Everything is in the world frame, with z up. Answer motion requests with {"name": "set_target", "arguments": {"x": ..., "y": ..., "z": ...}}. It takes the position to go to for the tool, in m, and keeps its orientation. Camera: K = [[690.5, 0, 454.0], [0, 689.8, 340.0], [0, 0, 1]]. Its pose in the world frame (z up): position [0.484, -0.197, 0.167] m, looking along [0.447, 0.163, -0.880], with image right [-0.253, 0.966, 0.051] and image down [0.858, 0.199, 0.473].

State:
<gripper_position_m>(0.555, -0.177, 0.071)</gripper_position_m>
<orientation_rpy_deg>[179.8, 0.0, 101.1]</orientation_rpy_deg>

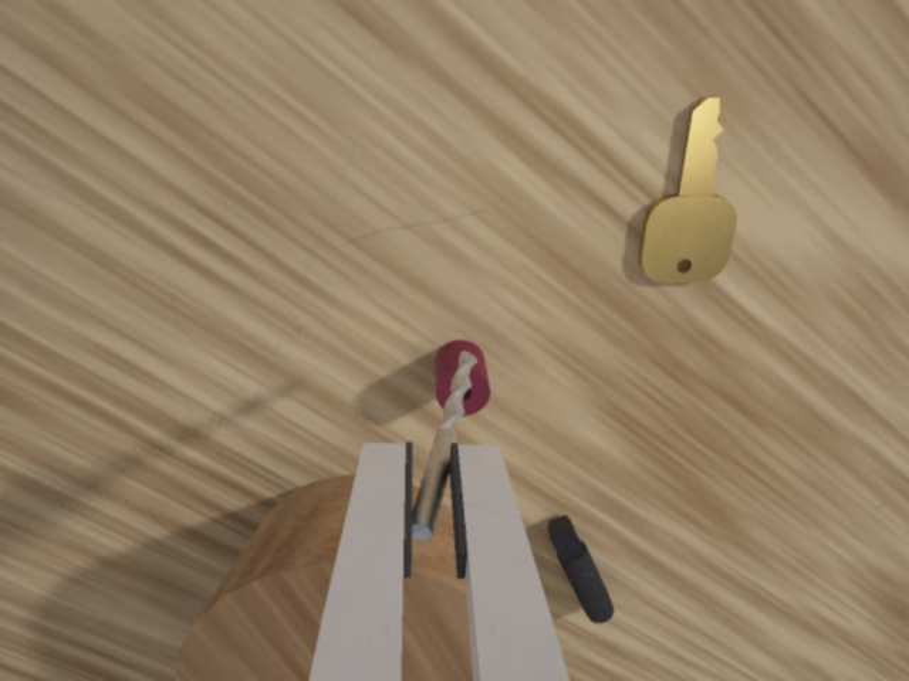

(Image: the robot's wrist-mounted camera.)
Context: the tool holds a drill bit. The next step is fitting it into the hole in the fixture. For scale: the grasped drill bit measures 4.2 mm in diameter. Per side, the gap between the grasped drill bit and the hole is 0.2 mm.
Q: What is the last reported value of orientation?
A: [179.8, 0.0, 101.1]
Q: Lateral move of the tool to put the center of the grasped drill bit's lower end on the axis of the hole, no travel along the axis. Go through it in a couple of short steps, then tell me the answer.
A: Now at (0.555, -0.177, 0.071)
Move by (0.019, 0.005, 0.000)
x: 0.555 + 0.019 = 0.574
y: -0.177 + 0.005 = -0.172
z: 0.071 + 0.000 = 0.071
Answer: {"name": "set_target", "arguments": {"x": 0.574, "y": -0.172, "z": 0.071}}
